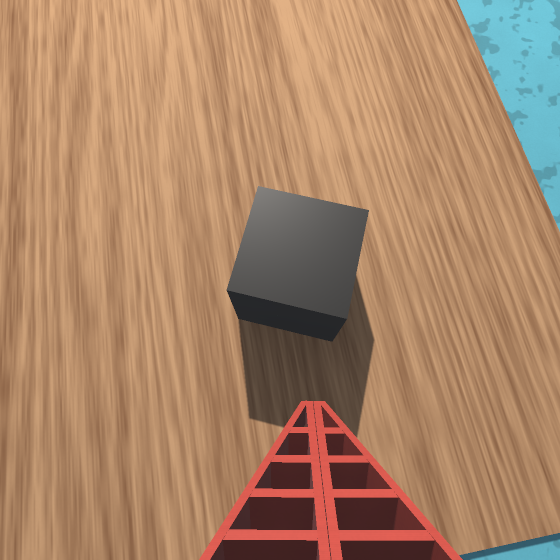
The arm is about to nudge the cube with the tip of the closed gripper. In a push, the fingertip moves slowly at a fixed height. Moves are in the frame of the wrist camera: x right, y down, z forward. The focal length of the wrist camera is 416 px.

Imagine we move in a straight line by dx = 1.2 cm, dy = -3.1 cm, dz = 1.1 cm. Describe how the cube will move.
It slides, and turns counterclockwise by about 15° (seen from above).
